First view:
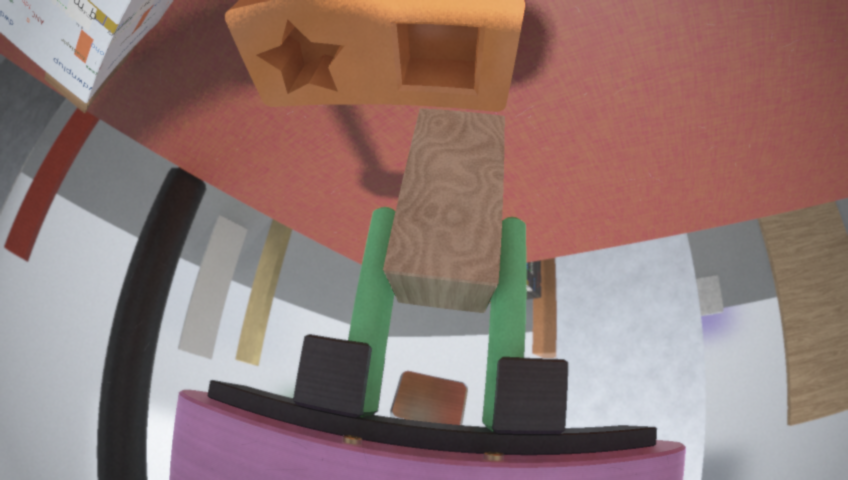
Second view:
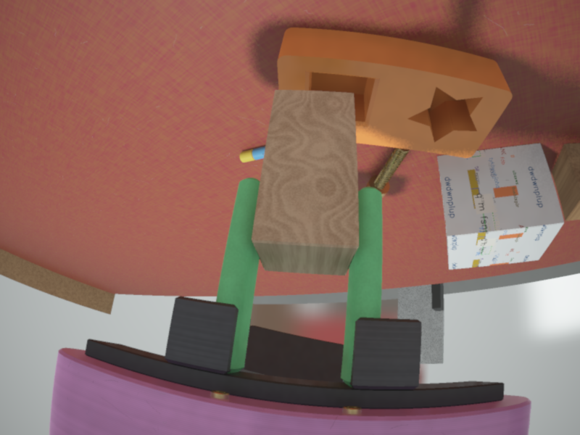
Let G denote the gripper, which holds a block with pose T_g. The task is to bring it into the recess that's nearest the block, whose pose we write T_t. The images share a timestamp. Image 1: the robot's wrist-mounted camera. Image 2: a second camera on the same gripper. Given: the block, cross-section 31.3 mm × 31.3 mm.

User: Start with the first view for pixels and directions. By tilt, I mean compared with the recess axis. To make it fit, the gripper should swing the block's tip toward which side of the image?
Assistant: Left
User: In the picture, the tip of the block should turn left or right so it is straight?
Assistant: left
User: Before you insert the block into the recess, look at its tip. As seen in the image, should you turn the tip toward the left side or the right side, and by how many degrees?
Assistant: The left side, 1.8 degrees
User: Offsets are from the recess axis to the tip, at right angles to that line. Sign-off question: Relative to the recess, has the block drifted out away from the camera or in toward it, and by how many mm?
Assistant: Out away from the camera, 16.6 mm
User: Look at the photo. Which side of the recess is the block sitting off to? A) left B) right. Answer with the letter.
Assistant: B
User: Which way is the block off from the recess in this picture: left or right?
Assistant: right
